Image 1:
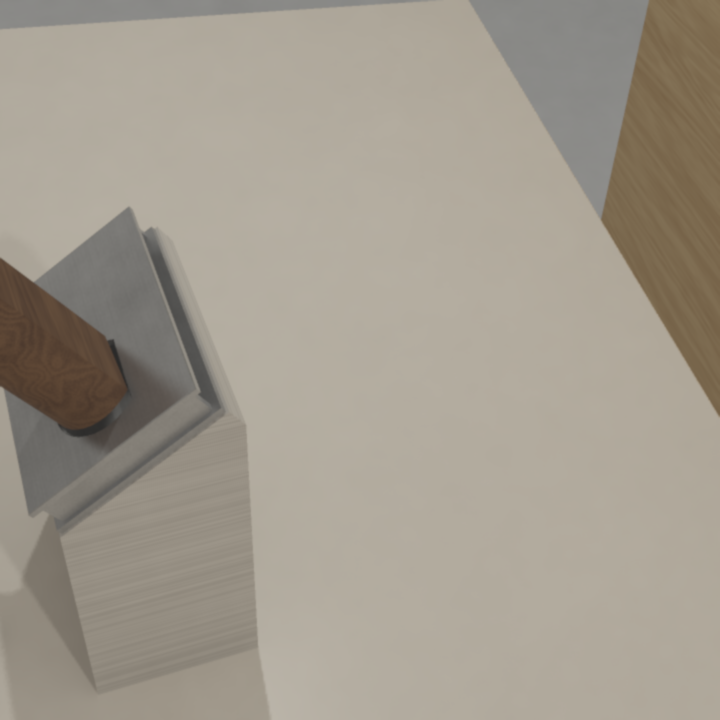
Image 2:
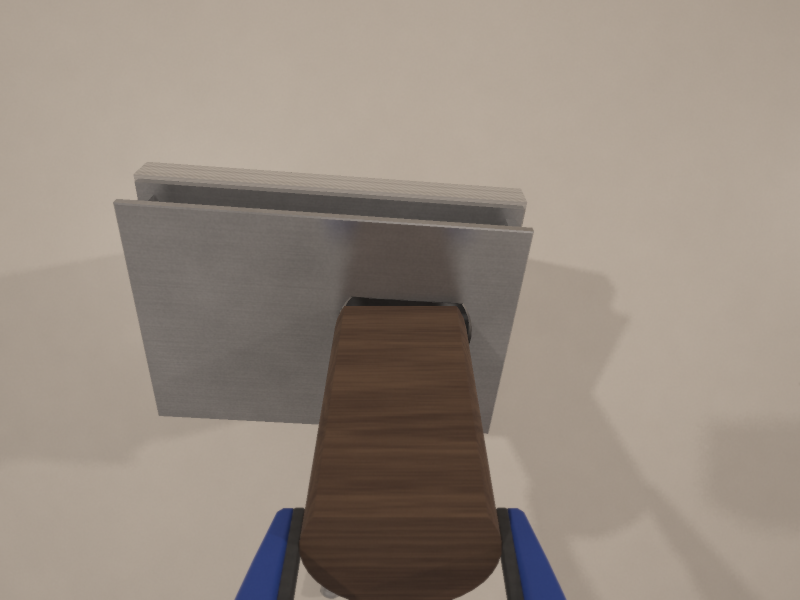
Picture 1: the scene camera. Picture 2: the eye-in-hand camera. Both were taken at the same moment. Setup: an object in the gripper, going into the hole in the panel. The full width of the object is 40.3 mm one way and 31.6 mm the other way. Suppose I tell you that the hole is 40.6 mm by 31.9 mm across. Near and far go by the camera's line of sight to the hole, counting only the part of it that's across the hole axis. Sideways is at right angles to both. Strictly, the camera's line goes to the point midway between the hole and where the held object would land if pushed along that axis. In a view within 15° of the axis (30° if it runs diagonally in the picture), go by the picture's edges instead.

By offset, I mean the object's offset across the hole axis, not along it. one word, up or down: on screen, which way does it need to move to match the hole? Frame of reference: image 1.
down
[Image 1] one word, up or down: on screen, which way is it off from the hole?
up
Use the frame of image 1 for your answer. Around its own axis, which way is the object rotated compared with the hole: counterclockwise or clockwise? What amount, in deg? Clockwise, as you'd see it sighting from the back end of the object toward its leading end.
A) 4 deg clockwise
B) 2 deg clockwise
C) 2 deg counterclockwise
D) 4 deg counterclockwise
D
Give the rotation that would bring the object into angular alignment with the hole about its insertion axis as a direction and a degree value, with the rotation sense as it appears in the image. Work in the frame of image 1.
clockwise 4 deg
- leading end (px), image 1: (93, 381)
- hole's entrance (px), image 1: (97, 387)
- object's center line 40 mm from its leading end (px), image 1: (16, 327)
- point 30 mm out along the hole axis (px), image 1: (41, 348)
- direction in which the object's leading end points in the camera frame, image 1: [0.50, 0.48, 0.72]
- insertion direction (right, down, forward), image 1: [0.50, 0.48, 0.72]
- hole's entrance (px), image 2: (404, 333)
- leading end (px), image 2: (400, 337)
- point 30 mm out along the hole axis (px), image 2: (404, 400)
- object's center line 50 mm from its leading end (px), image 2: (400, 466)
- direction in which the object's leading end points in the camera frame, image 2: [0.00, -0.54, 0.84]
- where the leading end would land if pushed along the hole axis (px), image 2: (400, 332)
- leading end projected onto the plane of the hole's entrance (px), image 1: (97, 384)
